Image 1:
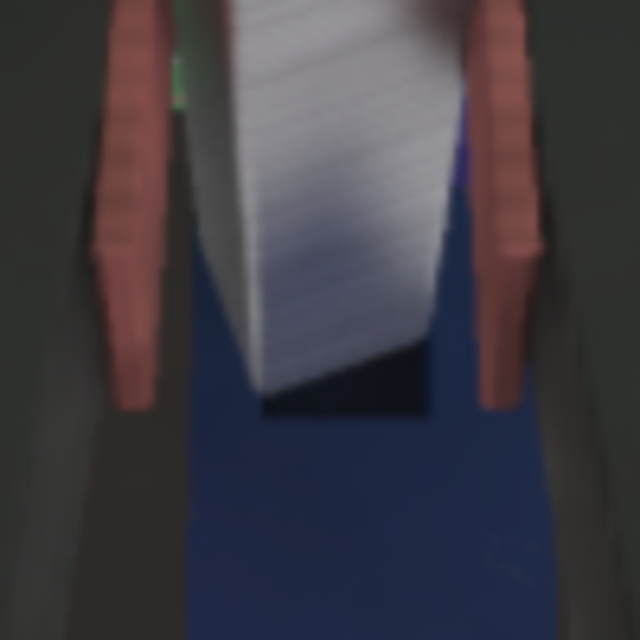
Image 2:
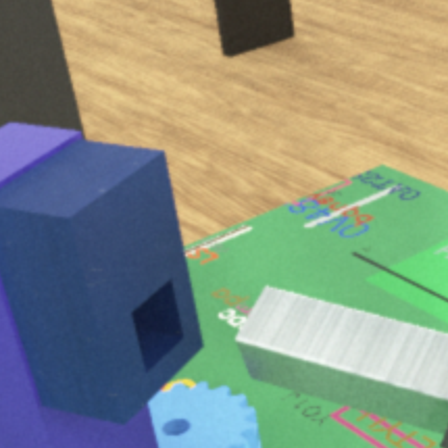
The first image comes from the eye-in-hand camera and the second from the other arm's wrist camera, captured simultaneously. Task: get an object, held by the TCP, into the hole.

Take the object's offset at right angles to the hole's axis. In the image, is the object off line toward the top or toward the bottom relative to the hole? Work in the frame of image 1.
Toward the bottom

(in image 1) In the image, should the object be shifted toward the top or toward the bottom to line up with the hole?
Toward the top

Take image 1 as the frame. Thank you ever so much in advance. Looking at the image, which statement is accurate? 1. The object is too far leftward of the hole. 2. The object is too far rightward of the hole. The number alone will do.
1

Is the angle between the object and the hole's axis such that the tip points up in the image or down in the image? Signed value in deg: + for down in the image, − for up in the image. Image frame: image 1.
5

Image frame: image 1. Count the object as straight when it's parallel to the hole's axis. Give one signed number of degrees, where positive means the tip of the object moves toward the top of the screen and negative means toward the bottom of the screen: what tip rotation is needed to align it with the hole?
5

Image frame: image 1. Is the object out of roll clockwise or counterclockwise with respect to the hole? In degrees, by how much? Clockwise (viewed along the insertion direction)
20 degrees counterclockwise

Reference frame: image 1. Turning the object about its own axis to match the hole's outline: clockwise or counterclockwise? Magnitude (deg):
20 degrees clockwise
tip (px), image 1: (313, 283)
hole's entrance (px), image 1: (348, 335)
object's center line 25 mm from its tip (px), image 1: (313, 168)
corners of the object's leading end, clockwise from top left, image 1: (196, 231), (367, 173), (432, 335), (257, 397)
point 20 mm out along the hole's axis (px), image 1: (350, 282)
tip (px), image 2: (259, 333)
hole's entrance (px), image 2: (158, 325)
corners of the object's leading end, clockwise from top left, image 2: (266, 284), (281, 327), (251, 380), (234, 338)
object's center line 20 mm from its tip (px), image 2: (343, 356)
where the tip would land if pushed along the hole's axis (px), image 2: (165, 315)
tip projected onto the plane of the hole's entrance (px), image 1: (314, 345)

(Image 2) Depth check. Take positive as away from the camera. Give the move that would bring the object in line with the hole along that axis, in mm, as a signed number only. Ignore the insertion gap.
-1.9
